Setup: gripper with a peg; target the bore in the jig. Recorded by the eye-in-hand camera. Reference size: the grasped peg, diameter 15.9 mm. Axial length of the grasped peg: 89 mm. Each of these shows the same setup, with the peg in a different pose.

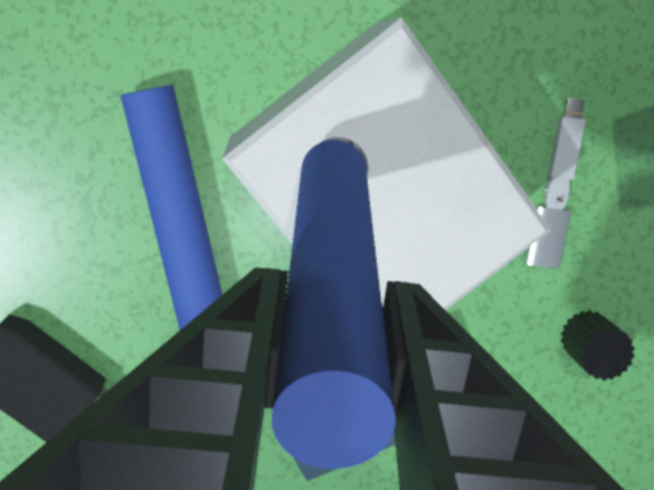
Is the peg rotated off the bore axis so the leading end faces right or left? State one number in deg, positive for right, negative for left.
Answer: +6
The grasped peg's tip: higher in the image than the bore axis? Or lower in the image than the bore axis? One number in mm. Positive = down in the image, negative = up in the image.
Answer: -1.2
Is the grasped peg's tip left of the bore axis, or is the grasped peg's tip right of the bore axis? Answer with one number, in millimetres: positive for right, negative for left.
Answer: -1.8
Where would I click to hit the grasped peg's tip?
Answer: (333, 170)
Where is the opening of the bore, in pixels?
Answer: (336, 168)

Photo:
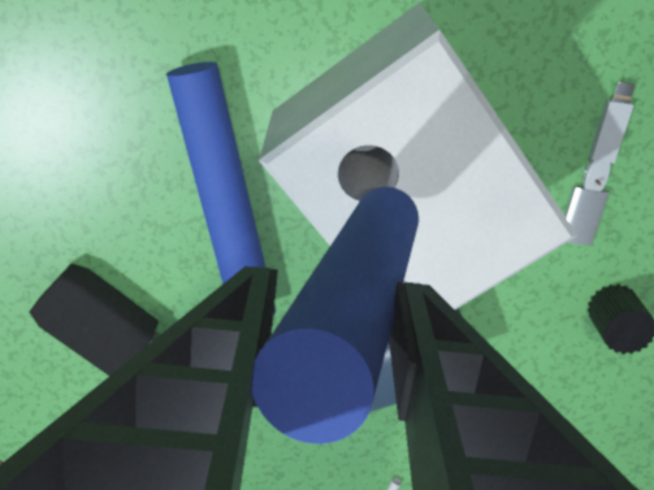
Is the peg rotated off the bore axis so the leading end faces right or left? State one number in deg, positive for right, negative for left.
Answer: +8
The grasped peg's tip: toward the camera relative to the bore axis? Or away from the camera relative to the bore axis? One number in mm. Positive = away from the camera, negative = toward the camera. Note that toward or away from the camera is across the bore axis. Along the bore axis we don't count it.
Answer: +5.5
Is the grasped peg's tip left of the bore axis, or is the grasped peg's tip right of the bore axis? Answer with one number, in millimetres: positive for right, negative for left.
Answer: +3.1
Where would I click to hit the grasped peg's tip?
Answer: (386, 218)
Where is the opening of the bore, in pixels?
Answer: (368, 174)

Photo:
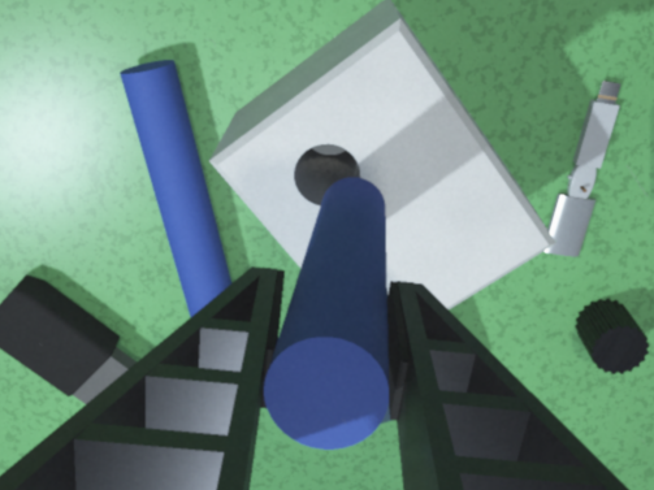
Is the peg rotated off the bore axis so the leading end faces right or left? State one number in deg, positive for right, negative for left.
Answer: +3
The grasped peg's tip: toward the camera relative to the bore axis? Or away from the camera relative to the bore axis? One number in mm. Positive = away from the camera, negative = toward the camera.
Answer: +7.7
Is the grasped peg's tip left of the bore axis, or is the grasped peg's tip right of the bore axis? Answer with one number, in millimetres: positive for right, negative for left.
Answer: +6.6
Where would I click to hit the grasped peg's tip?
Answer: (353, 208)
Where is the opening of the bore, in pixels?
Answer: (327, 175)

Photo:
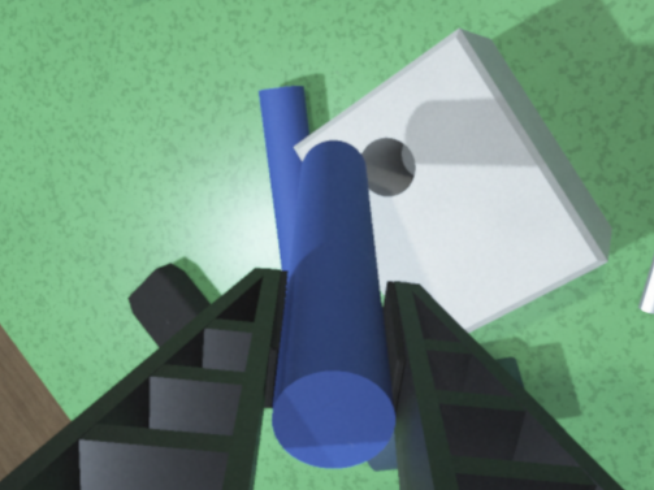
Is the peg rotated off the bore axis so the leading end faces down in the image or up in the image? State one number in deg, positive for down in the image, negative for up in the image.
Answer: -21
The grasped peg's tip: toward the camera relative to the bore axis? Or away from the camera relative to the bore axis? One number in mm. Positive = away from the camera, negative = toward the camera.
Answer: +4.3
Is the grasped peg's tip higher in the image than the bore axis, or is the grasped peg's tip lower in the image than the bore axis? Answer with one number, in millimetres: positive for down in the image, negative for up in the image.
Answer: -3.2
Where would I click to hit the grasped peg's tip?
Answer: (333, 170)
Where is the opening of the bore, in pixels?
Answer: (386, 167)

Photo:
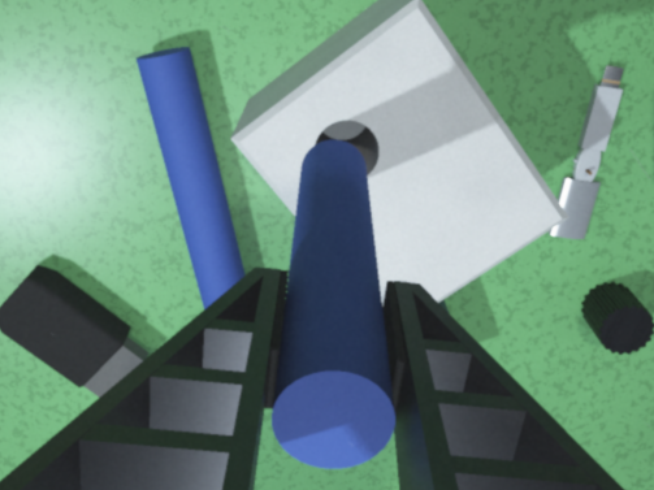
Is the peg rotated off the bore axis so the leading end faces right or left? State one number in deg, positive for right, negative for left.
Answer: +1
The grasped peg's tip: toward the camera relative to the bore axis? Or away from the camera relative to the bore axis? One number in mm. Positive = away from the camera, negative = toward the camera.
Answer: +2.3
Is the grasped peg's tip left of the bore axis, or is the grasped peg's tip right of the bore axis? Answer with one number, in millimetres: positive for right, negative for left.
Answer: -3.6
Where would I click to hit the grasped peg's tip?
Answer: (333, 170)
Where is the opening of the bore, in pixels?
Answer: (346, 152)

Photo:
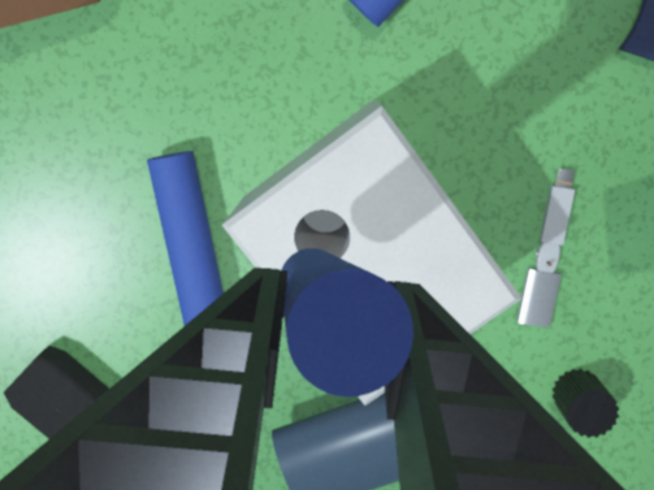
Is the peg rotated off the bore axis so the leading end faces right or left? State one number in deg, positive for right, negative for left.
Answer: -6
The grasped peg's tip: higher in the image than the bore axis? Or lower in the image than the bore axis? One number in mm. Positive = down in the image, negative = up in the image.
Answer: +3.8
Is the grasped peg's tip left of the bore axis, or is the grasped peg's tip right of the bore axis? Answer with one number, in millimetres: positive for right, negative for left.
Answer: -1.9
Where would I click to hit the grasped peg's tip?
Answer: (311, 279)
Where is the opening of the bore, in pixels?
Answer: (322, 237)

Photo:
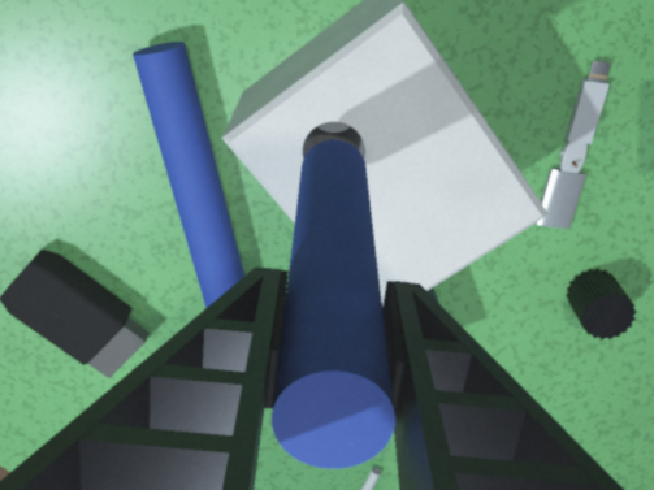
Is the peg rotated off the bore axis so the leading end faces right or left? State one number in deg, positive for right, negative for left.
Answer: 0
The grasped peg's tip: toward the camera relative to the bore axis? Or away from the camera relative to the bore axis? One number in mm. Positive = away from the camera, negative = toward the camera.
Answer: 0.0
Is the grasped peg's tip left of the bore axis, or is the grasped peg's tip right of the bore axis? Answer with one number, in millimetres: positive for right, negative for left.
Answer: 0.0
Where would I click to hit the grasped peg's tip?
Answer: (333, 170)
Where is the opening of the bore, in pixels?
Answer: (333, 151)

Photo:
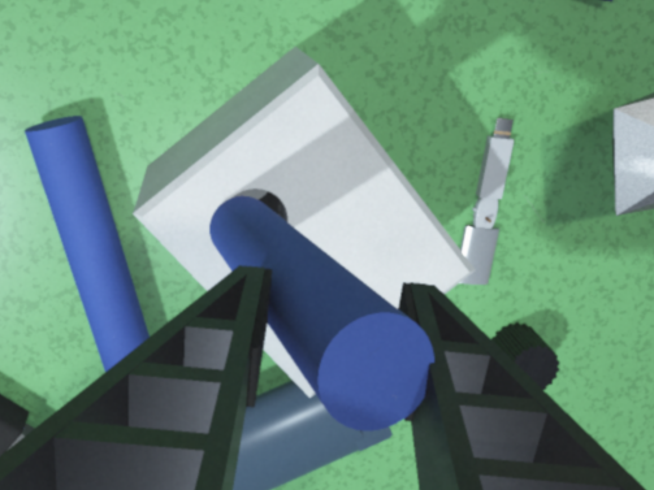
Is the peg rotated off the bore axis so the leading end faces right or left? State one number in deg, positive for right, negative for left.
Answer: -9
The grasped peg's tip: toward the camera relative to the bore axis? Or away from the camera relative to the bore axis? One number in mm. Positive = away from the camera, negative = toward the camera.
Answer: +0.5
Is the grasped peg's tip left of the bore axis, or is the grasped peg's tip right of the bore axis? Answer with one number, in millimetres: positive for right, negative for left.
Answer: -3.4
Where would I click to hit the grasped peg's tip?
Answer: (241, 227)
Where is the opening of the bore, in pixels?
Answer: (254, 220)
